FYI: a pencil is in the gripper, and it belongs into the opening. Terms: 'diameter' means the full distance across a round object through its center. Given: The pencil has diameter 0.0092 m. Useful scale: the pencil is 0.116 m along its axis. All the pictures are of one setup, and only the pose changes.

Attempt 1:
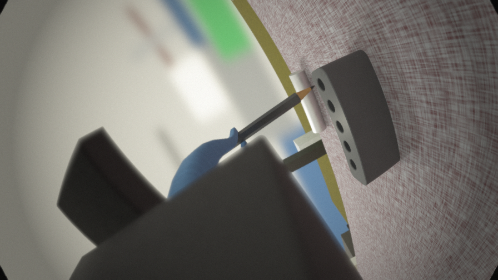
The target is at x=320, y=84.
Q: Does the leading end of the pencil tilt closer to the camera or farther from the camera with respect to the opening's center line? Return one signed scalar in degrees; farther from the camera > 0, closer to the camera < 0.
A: -2
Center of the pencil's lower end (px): x=314, y=85
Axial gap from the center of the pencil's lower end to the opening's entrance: 0.7 cm

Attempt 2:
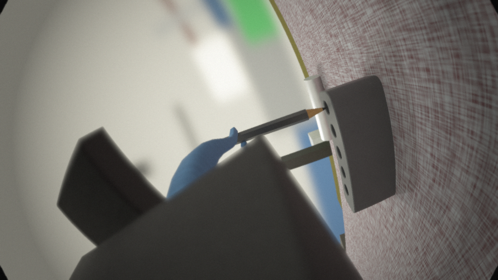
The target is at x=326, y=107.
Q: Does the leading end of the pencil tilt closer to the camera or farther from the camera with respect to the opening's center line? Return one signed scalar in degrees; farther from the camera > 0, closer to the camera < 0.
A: 0
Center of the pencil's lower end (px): x=327, y=107
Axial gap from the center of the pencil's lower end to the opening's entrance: 0.0 cm

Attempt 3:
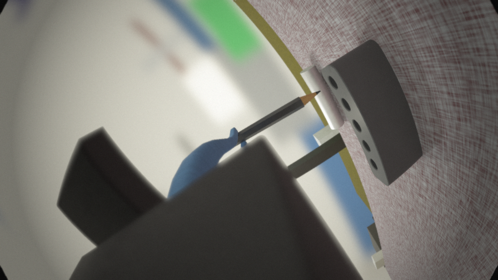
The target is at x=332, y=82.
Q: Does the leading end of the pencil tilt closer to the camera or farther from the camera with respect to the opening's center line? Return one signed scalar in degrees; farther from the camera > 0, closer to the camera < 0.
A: -2
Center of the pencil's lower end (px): x=320, y=90
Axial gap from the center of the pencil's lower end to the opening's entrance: 1.3 cm

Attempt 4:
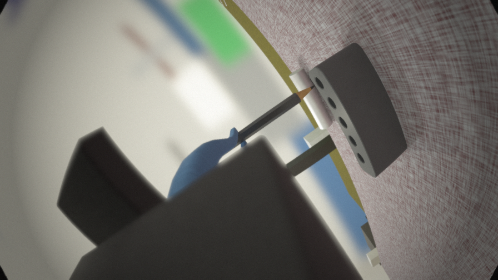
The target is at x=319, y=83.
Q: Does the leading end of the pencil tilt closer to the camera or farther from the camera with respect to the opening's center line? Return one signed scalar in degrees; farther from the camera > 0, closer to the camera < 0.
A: 0
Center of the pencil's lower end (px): x=314, y=85
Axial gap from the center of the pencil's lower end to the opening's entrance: 0.7 cm

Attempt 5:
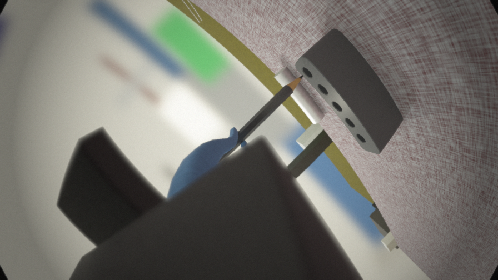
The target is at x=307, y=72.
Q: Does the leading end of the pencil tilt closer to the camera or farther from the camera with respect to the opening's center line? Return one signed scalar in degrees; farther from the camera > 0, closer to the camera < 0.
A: 0
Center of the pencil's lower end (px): x=303, y=75
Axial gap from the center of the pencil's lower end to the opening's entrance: 0.6 cm

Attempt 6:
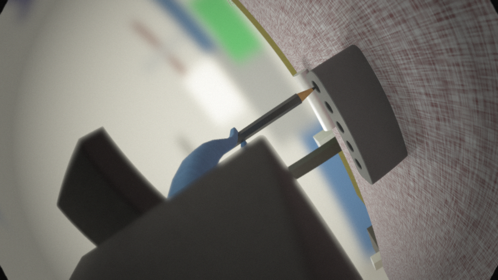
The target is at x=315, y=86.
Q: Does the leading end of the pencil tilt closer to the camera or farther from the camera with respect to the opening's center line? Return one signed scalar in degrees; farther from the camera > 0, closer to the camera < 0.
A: 0
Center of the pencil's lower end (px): x=316, y=86
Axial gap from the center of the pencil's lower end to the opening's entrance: 0.1 cm

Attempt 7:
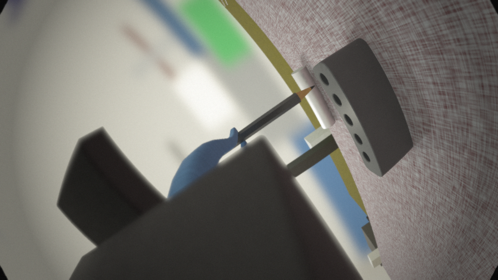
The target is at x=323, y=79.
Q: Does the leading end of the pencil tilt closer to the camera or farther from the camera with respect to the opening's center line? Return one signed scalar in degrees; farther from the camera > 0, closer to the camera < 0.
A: 0
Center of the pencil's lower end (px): x=314, y=85
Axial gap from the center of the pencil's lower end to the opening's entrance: 1.0 cm
